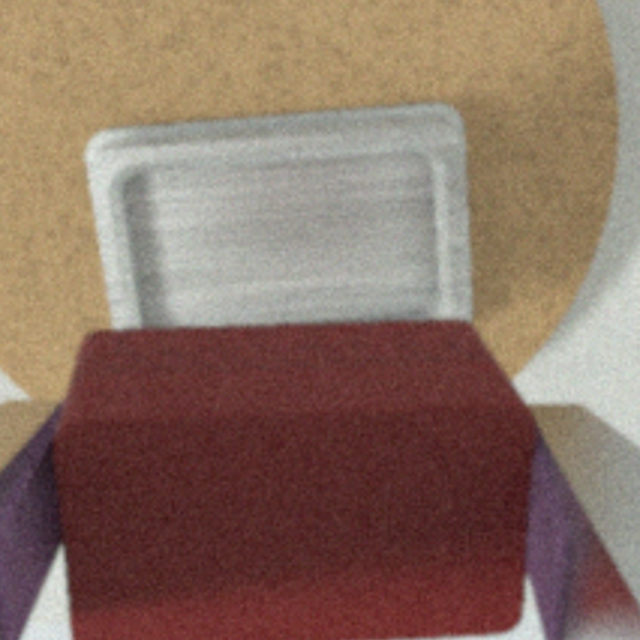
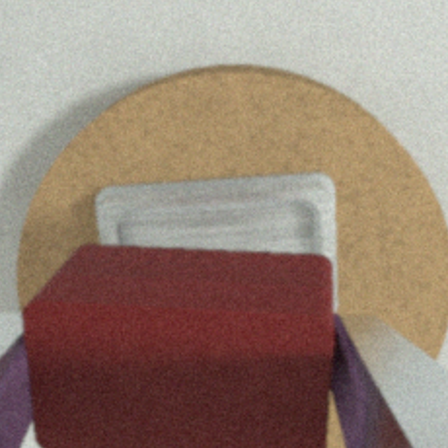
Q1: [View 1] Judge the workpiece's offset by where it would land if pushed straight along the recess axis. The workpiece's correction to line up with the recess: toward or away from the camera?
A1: Toward
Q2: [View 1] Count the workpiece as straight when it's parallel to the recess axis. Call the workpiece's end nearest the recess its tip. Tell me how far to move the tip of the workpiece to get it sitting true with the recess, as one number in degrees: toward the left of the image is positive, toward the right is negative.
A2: -5°
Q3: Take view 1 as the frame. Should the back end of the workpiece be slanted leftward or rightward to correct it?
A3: It should be slanted leftward.
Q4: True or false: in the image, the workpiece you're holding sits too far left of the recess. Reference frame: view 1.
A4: False
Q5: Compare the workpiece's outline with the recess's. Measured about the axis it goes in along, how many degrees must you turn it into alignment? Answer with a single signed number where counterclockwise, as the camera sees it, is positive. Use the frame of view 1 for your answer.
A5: +5 degrees
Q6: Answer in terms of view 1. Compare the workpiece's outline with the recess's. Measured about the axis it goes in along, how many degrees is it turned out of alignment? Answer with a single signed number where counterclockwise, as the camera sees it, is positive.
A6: -5 degrees
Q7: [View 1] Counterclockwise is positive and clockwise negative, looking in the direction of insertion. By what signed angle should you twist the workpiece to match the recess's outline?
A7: +5°
